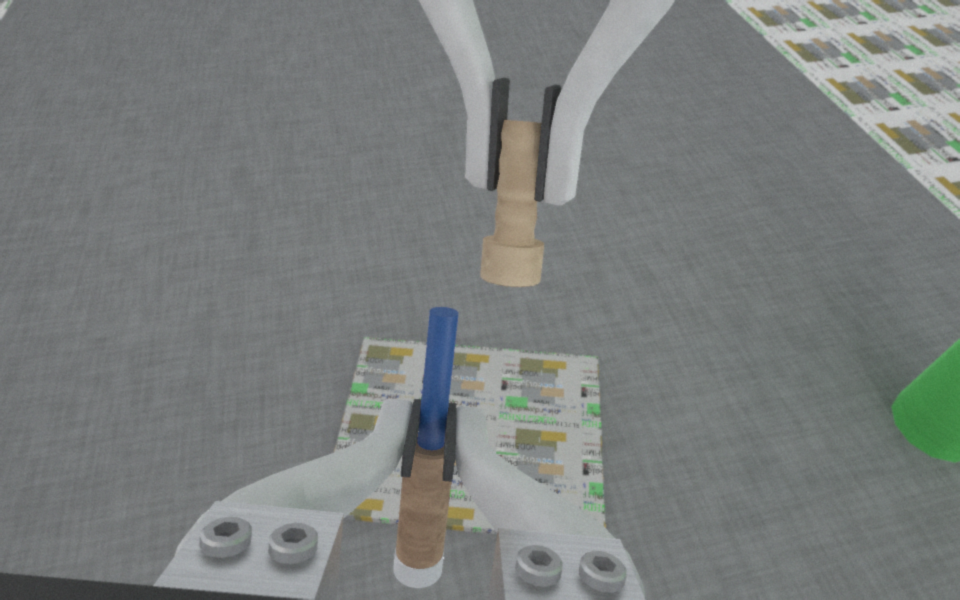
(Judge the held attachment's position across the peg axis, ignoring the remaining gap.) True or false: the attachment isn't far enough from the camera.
False
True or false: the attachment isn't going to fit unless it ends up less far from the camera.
True
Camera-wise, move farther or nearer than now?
Nearer
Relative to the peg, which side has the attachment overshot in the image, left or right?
Right
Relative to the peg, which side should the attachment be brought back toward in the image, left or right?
Left
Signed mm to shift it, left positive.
15 mm
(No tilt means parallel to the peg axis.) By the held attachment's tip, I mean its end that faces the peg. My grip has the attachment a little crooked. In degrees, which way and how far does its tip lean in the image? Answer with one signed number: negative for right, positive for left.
-2°
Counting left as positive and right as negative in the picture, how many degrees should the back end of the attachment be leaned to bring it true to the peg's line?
-2°
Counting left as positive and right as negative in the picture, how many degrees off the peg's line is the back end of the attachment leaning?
2°
